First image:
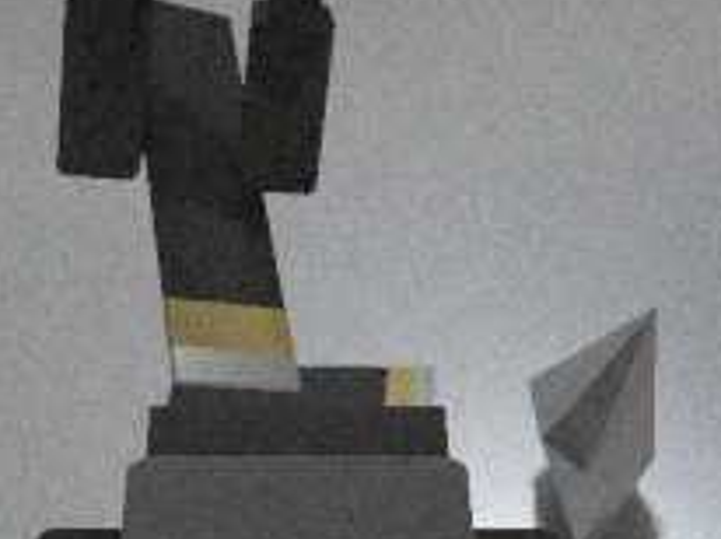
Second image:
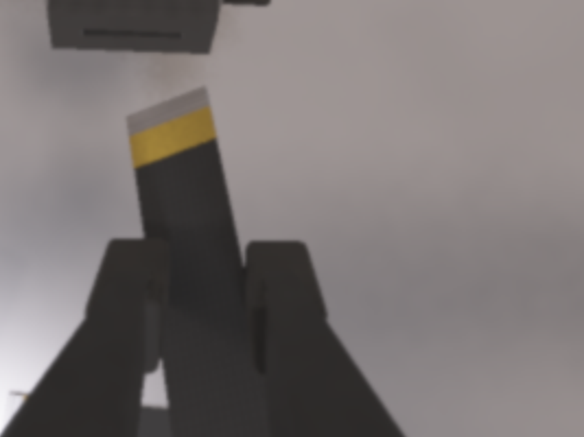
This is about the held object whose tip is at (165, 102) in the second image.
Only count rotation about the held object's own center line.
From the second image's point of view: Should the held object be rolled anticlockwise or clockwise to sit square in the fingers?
clockwise
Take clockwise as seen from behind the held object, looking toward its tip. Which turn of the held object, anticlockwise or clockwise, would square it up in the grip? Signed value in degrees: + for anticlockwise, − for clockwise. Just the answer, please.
-26
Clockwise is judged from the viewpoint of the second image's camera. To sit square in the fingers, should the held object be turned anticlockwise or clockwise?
clockwise
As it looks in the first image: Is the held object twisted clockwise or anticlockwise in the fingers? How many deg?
26° clockwise
